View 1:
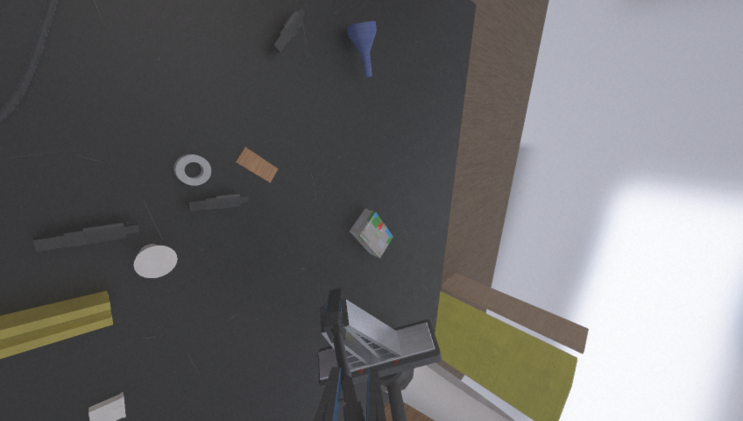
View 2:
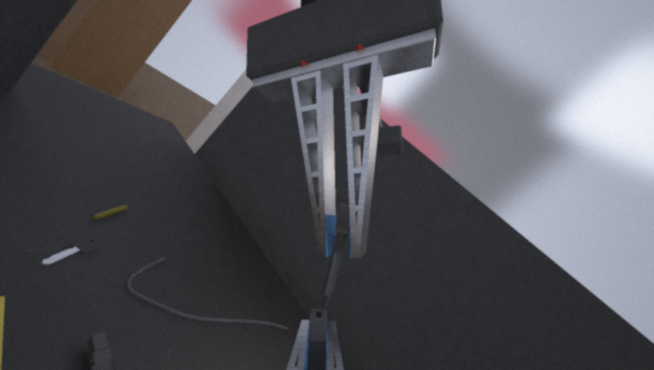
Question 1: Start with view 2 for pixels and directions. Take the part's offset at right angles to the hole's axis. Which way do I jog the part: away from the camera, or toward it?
toward
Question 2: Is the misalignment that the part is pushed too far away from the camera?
Yes
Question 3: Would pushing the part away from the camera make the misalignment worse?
Yes
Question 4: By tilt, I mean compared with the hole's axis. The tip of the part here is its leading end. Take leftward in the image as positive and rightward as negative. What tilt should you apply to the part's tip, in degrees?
-11°
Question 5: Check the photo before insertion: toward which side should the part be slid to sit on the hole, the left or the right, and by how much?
The left, 3.0 mm
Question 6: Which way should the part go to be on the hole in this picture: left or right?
left
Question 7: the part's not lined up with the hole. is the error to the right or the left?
to the right
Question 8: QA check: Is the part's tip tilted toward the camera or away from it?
The tip is tilted 8° away from the camera.
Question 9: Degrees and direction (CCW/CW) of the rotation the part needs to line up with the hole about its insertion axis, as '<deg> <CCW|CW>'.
16 CCW
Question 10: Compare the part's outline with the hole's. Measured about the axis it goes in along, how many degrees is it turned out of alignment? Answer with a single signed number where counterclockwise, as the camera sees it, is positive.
-16 degrees
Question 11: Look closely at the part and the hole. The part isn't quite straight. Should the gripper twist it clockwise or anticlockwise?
anticlockwise
